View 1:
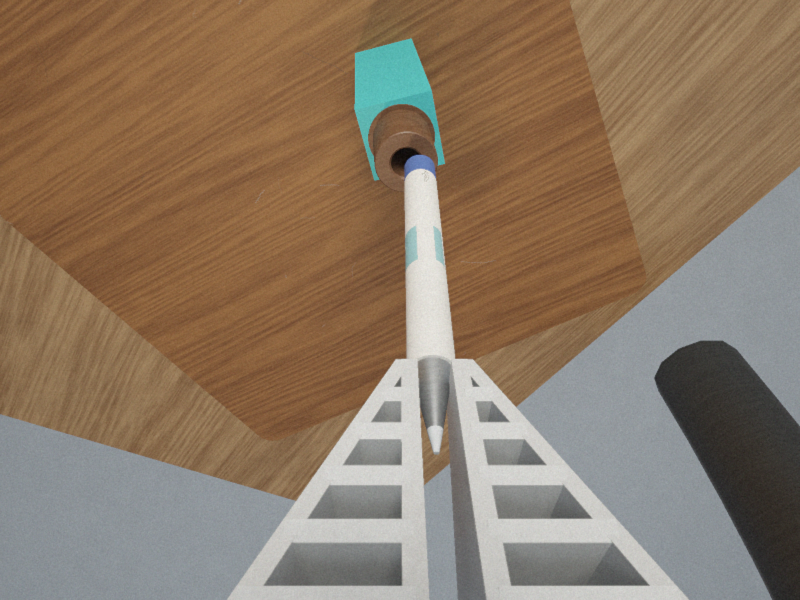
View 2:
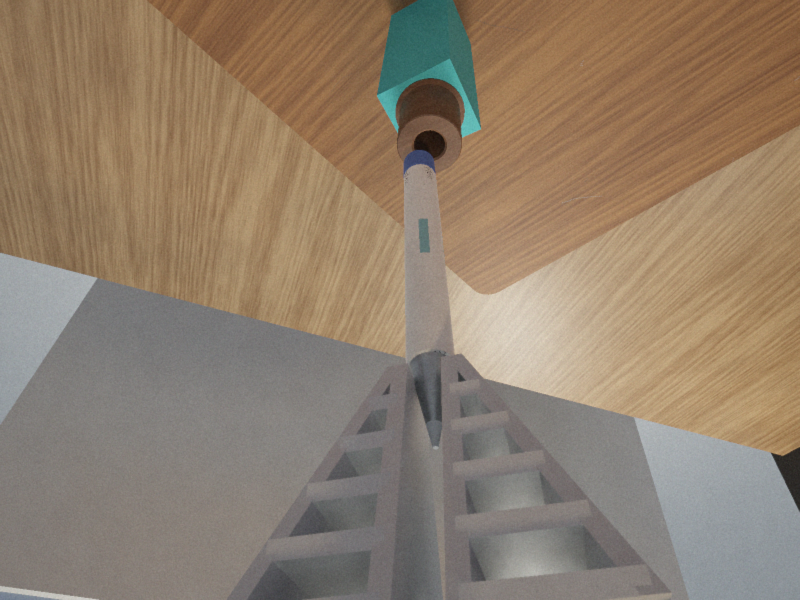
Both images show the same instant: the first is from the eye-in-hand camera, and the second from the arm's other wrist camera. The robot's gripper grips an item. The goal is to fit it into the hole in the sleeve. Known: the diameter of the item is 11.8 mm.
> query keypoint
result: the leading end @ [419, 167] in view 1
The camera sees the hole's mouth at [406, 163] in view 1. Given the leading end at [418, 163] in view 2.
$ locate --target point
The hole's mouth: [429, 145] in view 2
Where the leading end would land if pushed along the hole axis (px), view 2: [419, 151]

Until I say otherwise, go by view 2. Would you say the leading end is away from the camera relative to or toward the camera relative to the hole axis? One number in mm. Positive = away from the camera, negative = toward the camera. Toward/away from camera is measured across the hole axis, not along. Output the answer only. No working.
3
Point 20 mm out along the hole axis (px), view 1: [410, 185]
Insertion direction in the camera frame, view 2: [0.05, -0.72, 0.70]
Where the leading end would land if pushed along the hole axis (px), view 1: [417, 159]
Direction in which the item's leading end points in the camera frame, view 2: [0.00, -0.66, 0.75]
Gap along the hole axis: 8 mm

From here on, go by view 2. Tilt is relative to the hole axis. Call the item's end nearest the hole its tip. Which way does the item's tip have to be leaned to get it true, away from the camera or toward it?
Toward

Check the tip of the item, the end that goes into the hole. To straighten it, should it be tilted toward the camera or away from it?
Toward the camera

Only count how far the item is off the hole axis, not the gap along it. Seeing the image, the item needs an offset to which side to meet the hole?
The right
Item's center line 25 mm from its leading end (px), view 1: [421, 201]
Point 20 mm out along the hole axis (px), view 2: [428, 173]

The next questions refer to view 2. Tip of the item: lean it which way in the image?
Right

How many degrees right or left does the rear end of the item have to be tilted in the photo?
3° left.

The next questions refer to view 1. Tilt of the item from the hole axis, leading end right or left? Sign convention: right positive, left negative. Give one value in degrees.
4

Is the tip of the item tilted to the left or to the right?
The tip is tilted to the right.
